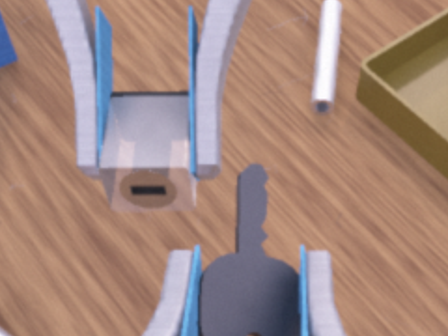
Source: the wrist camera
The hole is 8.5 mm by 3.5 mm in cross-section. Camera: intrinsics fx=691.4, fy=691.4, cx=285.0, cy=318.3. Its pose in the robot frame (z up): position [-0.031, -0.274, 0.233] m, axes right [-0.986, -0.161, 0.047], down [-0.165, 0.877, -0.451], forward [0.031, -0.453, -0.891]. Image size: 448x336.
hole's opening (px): (148, 190)
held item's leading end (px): (254, 166)
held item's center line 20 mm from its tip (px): (253, 248)
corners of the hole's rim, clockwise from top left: (129, 185), (164, 185), (166, 194), (132, 195)
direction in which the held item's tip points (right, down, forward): [0.00, -0.97, 0.25]
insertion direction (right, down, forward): [-0.01, -0.86, 0.50]

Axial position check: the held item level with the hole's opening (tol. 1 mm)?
yes
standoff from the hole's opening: 0.1 cm
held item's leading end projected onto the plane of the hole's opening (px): (254, 164)

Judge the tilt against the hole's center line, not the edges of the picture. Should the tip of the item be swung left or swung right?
It should be swung right.

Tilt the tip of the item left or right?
Right

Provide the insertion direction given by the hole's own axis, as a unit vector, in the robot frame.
[0.17, -0.98, -0.06]

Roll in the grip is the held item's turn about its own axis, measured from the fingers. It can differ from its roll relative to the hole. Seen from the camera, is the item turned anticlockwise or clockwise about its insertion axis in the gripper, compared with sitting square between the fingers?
Clockwise

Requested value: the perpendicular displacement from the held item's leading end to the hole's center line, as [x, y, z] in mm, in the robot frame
[25.1, 4.9, -9.8]

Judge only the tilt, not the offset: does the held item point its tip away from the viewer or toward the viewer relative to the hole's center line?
toward

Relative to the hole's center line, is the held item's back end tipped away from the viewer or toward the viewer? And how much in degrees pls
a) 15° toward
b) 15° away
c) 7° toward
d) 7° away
b

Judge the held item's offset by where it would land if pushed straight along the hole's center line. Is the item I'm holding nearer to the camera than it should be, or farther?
It's nearer than it should be.

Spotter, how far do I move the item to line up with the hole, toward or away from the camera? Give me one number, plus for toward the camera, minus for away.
-12 mm

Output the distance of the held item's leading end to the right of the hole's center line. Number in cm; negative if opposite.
2.4

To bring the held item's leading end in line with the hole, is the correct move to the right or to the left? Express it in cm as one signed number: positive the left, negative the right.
2.4

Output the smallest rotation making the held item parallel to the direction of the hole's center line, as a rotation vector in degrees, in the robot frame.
[15, 3, 0]

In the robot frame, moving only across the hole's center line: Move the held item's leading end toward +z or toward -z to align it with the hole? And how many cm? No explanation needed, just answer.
1.0 cm -z

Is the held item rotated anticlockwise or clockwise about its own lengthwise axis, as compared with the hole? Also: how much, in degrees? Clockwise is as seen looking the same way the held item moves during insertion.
21° clockwise

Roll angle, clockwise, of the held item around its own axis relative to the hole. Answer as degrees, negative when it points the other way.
21
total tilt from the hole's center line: 15°
